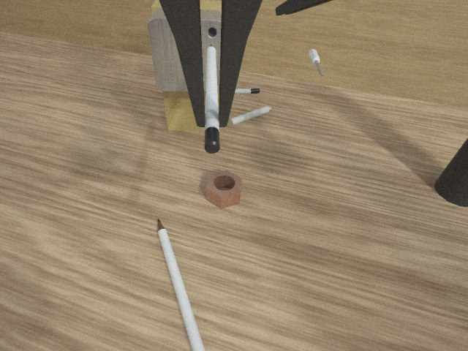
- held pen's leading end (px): (211, 44)
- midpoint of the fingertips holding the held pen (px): (211, 123)
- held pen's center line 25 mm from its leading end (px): (211, 55)
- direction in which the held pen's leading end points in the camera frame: [-0.06, -0.68, 0.73]

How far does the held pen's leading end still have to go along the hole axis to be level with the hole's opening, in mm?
Can't tell exactly from this far: probably 0 to 28 mm. A closer look would settle it.
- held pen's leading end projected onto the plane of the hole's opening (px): (211, 35)
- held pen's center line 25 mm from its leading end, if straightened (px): (211, 55)

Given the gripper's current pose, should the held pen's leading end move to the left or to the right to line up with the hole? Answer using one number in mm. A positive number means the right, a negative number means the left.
1.1

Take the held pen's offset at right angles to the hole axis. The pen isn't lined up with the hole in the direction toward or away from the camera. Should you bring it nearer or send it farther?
Nearer

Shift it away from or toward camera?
Toward
